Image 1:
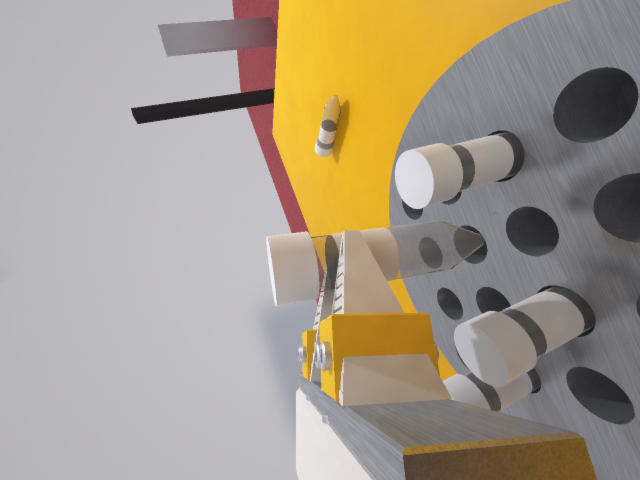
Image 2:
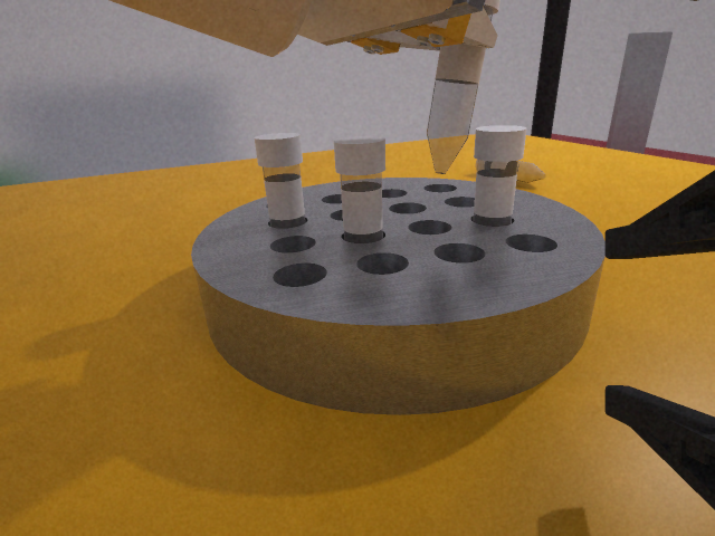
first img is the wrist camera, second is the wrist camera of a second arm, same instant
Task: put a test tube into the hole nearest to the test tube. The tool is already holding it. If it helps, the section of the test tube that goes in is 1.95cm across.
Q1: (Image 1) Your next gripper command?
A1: Swing the test tube's back end 10° toward the bottom of the picture, pivoting on its tip. Shift the test tube 4.0 mm toward the bottom of the picture and 1.6 mm away from the viewer. Then slide it straight in.
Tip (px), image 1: (479, 240)
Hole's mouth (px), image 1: (530, 231)
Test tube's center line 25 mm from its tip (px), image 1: (424, 248)
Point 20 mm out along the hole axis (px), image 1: (495, 245)
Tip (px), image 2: (440, 173)
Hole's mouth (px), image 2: (429, 227)
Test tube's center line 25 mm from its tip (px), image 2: (450, 119)
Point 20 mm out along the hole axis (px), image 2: (430, 188)
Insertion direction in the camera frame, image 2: [0.05, 0.90, 0.42]
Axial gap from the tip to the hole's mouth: 27.7 mm
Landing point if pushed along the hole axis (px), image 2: (438, 226)
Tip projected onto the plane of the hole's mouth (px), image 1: (528, 221)
